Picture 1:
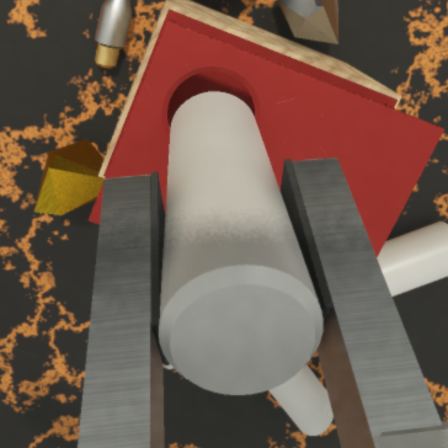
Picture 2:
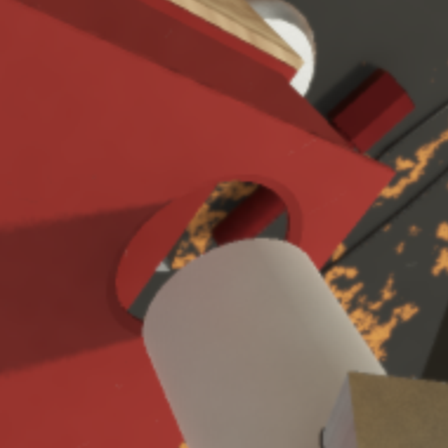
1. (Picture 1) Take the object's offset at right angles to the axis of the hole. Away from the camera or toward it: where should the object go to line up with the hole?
Toward it

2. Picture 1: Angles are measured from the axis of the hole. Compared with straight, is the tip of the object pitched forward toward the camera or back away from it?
The tip is pitched forward toward the camera.

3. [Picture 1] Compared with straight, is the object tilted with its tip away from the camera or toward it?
It's tilted with its tip toward the camera.

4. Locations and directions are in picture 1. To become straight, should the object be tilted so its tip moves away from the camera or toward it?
It should be tilted so its tip moves away from the camera.

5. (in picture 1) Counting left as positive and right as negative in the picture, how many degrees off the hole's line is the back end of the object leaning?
2°

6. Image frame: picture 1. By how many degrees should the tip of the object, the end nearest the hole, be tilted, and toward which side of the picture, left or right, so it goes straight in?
2° to the left
